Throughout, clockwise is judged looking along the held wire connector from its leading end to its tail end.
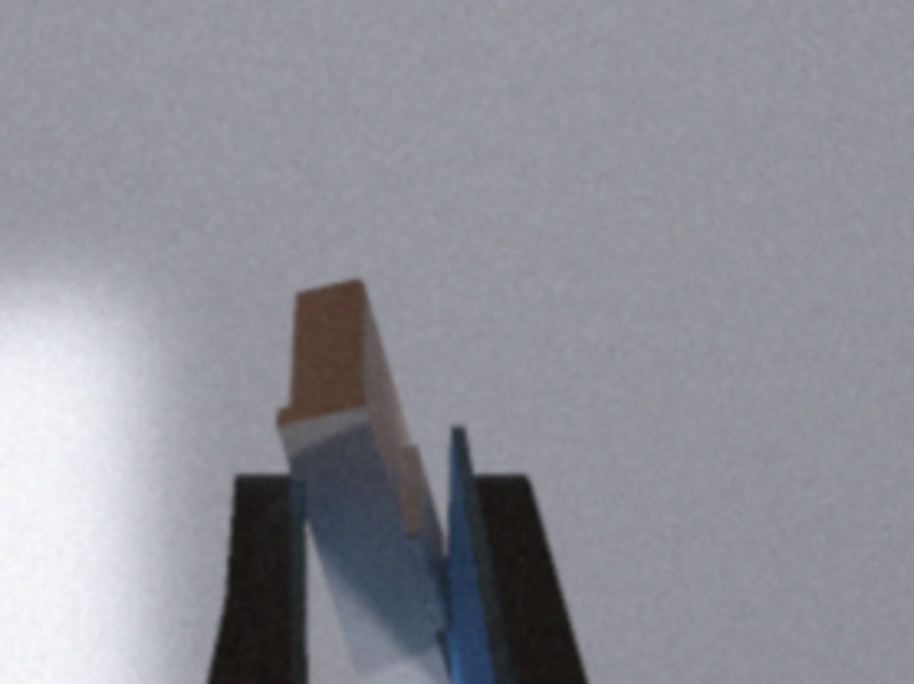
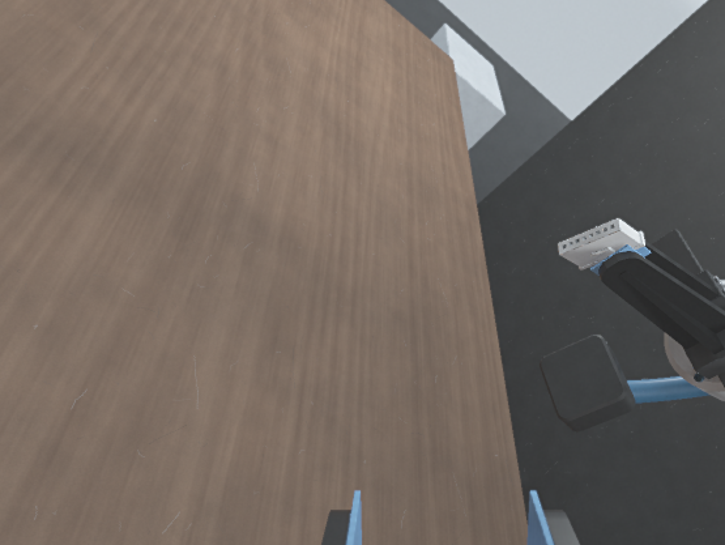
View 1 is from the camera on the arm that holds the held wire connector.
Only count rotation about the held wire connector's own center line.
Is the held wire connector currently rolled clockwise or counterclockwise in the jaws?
Clockwise

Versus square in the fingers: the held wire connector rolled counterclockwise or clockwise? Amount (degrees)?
Clockwise, 16 deg
